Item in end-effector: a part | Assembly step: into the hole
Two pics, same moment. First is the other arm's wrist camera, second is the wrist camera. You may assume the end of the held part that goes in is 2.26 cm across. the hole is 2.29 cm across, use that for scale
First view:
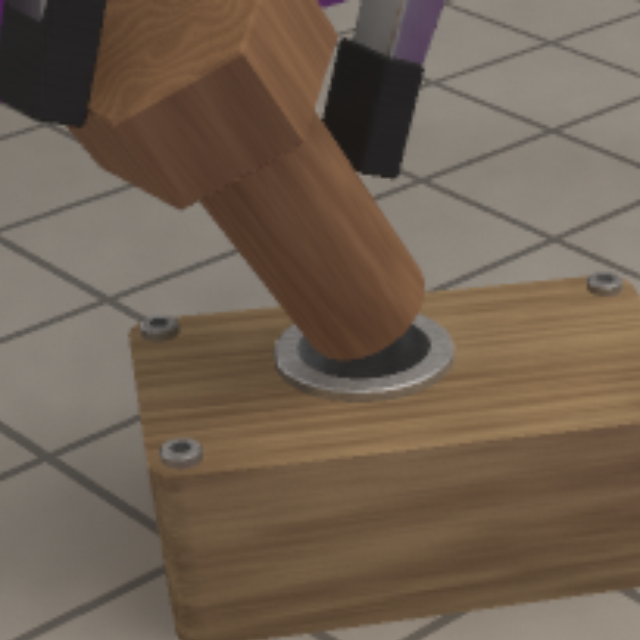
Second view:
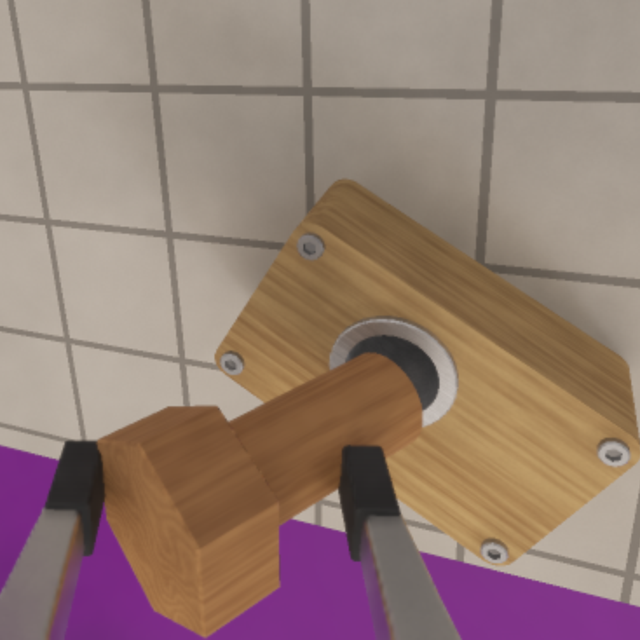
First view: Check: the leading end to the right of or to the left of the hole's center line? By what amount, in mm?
right, 0.6 mm
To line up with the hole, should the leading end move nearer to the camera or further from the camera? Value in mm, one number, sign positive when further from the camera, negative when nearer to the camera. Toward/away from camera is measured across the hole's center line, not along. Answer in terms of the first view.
0.7
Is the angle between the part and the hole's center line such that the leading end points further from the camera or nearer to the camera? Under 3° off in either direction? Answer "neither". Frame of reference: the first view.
further
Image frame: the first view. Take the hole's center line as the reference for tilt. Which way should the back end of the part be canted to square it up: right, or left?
It should be canted right.
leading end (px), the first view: x=364, y=305
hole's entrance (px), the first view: x=364, y=346
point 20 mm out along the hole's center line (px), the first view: x=355, y=237
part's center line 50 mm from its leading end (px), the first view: x=209, y=89
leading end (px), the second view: x=384, y=398
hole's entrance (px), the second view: x=390, y=376
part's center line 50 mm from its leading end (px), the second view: x=210, y=496
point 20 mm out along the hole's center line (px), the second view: x=373, y=426
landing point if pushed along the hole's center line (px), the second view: x=390, y=380
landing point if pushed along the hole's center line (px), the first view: x=367, y=348
